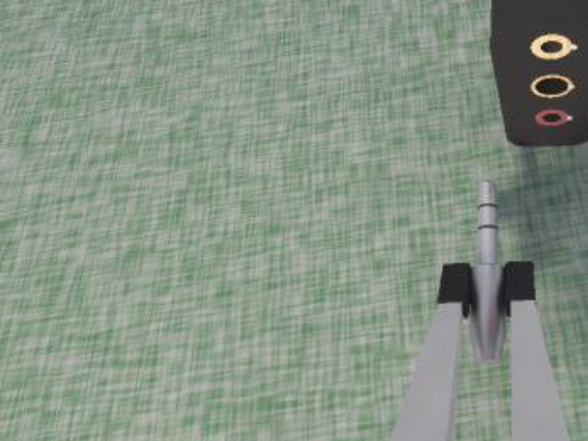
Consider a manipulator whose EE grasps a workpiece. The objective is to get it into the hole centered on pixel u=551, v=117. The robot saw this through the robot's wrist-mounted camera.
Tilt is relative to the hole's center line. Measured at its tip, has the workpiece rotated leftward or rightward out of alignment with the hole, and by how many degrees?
Leftward, 2°
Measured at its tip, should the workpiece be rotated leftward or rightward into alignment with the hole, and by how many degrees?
Rightward, 2°
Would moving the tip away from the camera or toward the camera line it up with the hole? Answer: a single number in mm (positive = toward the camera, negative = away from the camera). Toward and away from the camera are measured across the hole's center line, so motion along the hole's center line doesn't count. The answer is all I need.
+7.2
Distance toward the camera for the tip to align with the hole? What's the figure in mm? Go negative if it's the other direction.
+7.2
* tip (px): (487, 182)
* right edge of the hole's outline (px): (561, 117)
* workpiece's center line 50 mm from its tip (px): (488, 335)
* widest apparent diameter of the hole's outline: 19 px
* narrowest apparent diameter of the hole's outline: 9 px
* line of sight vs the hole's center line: 62 degrees
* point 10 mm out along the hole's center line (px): (552, 143)
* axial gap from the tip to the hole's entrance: 21.5 mm
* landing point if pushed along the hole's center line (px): (489, 127)
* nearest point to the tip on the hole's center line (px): (553, 174)
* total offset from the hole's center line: 23.5 mm
